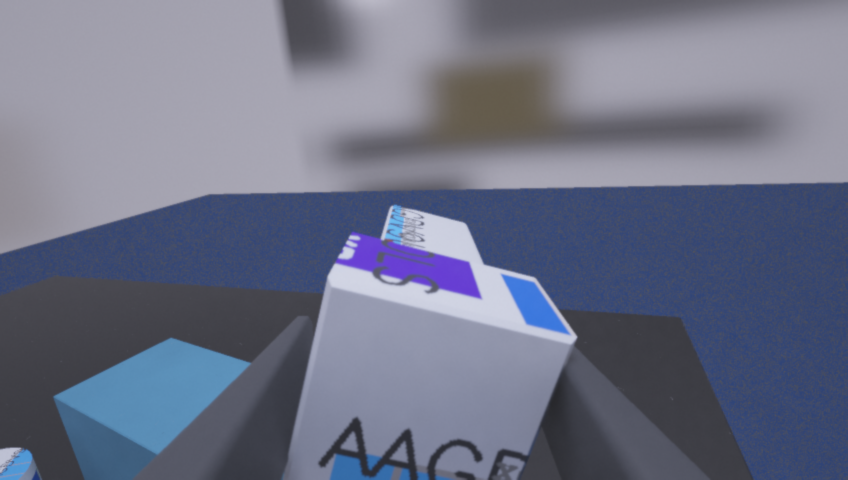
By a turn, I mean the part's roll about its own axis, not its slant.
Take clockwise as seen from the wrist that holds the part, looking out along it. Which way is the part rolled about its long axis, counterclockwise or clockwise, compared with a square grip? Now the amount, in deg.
Clockwise, 15°

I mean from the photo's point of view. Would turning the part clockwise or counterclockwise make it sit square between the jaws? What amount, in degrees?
Counterclockwise, 15°

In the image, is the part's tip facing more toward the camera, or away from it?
Away

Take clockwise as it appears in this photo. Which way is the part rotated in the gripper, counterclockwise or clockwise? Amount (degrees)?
Clockwise, 15°

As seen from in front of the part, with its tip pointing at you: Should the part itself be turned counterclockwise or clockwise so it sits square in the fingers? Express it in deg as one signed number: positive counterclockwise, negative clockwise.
-15
